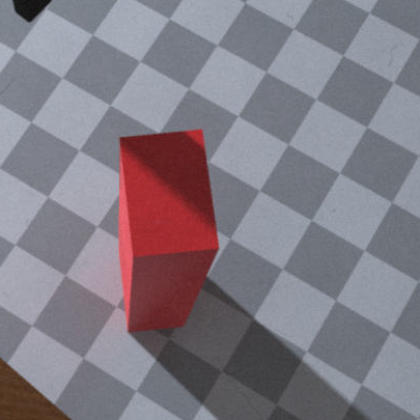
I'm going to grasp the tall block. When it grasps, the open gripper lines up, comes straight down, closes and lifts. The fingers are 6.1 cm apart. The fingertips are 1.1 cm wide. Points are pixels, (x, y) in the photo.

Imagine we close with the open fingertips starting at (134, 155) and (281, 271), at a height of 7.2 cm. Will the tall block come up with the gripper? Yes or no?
No
